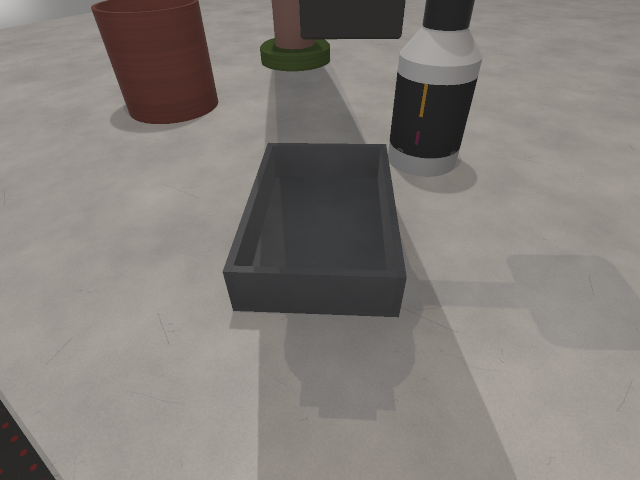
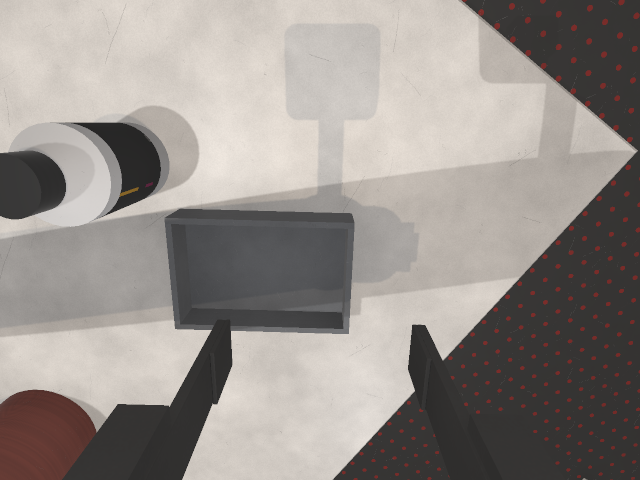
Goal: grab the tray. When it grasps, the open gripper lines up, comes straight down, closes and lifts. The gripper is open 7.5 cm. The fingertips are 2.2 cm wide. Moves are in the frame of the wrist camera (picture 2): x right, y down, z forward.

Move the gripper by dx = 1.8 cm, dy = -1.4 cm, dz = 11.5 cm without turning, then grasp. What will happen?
It's held firmly, and lifts cleanly.

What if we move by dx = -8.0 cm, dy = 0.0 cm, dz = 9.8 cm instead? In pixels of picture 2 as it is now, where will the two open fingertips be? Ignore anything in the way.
(147, 303) and (257, 306)

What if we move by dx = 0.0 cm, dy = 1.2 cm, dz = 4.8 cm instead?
(251, 340) and (389, 343)

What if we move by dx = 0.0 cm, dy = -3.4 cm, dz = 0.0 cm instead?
(231, 262) and (409, 266)

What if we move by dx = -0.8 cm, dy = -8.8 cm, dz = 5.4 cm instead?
(240, 159) and (373, 162)

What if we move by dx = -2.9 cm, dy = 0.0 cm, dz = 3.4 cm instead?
(190, 324) and (338, 328)

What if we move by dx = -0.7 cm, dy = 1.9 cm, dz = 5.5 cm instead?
(242, 350) and (375, 354)

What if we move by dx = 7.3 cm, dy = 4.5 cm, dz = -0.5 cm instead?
(407, 454) and (591, 459)
